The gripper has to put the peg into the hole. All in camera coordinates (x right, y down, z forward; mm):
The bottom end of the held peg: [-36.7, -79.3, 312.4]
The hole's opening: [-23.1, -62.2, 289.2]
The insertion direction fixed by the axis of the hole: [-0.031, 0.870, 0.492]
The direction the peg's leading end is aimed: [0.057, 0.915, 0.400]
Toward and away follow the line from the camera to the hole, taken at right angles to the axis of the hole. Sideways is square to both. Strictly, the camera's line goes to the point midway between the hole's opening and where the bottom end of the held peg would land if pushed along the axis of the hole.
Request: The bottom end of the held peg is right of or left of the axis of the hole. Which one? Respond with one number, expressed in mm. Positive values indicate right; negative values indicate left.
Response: -11.0

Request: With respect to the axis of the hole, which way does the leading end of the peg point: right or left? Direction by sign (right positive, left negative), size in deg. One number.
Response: +4

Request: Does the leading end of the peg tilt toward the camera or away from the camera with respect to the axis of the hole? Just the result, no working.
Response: Toward

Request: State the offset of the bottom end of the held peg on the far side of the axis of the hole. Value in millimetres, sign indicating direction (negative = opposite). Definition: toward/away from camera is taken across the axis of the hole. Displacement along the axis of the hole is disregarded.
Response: +29.7
